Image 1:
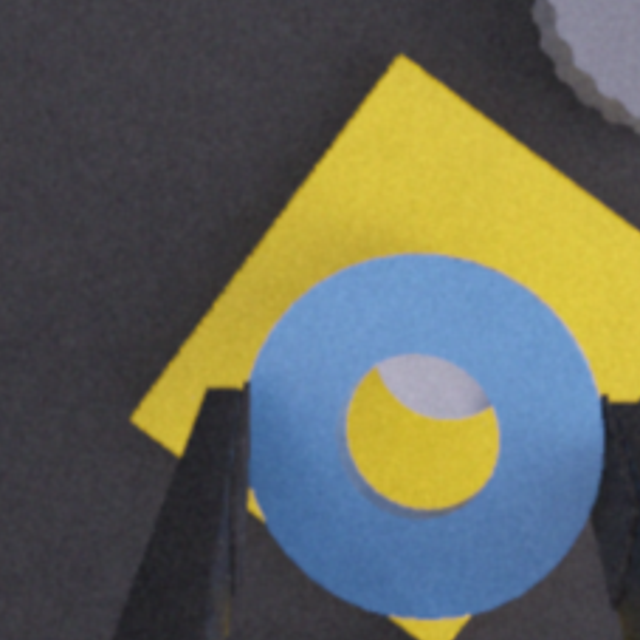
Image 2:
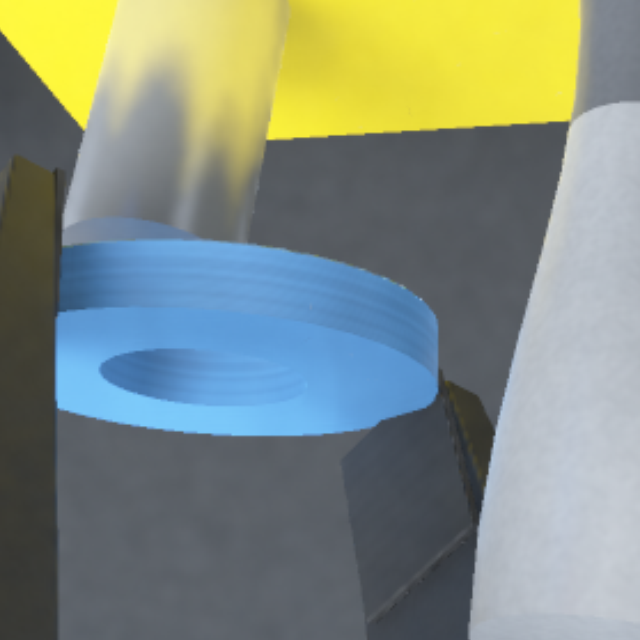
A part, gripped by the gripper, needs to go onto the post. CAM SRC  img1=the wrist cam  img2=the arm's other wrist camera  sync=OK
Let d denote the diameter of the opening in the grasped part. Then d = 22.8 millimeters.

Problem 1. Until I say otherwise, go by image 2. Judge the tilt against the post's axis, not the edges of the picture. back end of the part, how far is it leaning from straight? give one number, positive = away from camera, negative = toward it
+6°
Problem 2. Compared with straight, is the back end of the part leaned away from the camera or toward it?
Away from the camera
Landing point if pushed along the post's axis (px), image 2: (220, 247)
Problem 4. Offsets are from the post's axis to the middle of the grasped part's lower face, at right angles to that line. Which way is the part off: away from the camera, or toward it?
toward
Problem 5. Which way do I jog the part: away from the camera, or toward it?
away
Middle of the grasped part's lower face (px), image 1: (423, 429)
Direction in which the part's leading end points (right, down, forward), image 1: [0.23, 0.00, 0.97]
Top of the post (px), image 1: (448, 345)
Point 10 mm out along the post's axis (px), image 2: (130, 340)
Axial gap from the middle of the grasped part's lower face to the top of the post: 8.8 mm
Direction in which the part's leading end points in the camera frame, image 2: [0.10, -0.90, 0.43]
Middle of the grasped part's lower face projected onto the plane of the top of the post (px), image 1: (422, 417)
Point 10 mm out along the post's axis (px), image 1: (451, 354)
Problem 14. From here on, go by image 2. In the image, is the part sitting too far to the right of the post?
Yes
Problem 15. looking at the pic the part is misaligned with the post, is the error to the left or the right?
to the right
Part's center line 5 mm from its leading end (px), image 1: (418, 434)
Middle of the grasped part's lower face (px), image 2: (206, 316)
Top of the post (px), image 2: (147, 263)
